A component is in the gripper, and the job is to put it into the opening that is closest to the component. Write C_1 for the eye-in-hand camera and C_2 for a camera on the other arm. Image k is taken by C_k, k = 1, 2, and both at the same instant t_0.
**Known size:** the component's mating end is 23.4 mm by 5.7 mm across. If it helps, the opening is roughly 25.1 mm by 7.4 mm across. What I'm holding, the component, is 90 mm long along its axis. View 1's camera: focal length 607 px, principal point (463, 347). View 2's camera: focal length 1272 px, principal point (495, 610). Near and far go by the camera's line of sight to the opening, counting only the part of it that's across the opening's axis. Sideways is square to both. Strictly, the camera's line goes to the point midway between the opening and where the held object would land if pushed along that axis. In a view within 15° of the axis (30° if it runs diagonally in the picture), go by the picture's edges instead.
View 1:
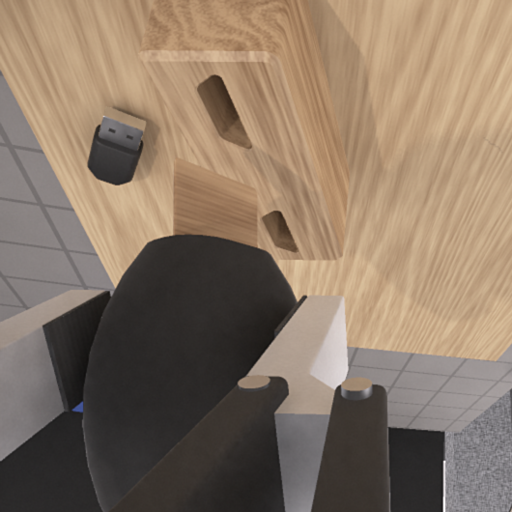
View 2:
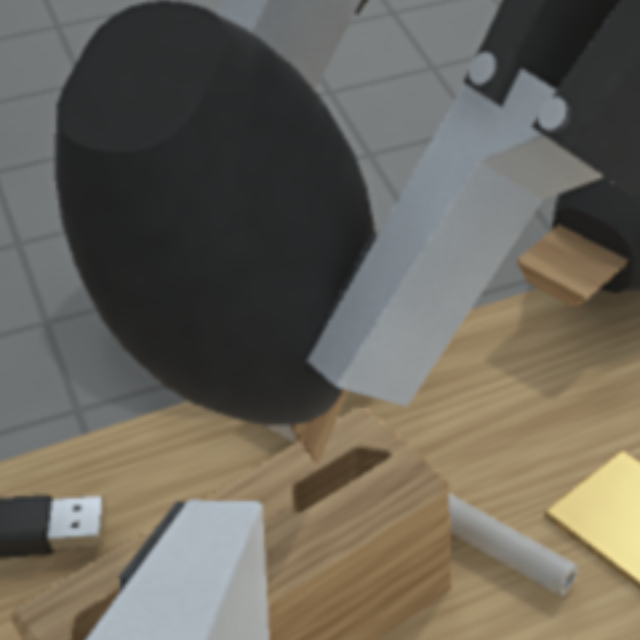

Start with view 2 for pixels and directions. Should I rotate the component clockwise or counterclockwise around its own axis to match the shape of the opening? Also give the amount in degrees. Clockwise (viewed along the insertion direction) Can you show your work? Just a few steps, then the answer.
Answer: Across its tip, its midline runs from (307, 458) to (345, 368)
Matched to the opening, that would run from (286, 446) to (366, 378)
So it's rolled about 30° counterclockwise
Final answer: 30° clockwise
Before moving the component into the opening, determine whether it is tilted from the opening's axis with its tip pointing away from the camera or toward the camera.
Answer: Away
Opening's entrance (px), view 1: (223, 116)
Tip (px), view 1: (211, 176)
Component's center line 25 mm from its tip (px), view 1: (211, 278)
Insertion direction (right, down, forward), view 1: [0.00, -0.92, 0.39]
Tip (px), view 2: (326, 412)
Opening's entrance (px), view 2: (334, 474)
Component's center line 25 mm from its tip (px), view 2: (288, 342)
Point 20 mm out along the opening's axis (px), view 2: (326, 408)
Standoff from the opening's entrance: 18.7 mm
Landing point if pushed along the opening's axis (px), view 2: (334, 474)
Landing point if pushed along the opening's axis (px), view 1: (223, 116)
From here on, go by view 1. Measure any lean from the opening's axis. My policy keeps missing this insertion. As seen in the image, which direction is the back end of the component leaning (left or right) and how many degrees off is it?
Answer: Right, 9 degrees
